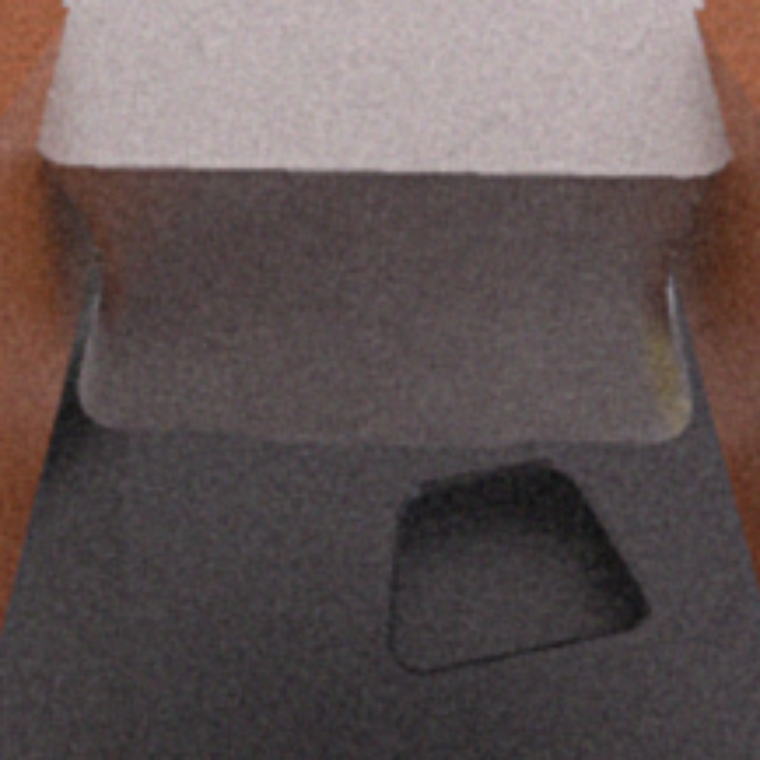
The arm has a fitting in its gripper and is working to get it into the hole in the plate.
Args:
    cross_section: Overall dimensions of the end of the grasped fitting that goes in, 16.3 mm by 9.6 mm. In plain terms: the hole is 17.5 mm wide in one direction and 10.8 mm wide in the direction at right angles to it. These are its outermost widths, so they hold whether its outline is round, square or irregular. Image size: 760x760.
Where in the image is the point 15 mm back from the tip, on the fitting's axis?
(381, 203)
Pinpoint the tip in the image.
(383, 367)
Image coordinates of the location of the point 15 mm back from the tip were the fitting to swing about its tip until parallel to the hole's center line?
(385, 212)
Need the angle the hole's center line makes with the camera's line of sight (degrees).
25
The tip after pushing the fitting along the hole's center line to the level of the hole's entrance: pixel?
(381, 572)
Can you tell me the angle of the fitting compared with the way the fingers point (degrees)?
71
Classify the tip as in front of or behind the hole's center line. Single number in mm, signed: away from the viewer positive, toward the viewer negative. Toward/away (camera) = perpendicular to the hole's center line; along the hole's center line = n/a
-2.1
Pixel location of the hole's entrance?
(506, 556)
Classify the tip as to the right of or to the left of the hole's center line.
Left
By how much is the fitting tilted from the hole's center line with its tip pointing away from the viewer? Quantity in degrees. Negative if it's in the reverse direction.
-2
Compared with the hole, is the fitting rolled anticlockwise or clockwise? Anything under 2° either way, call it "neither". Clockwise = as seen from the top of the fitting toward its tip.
Clockwise
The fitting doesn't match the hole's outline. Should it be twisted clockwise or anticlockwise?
anticlockwise
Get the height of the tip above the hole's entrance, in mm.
25.0
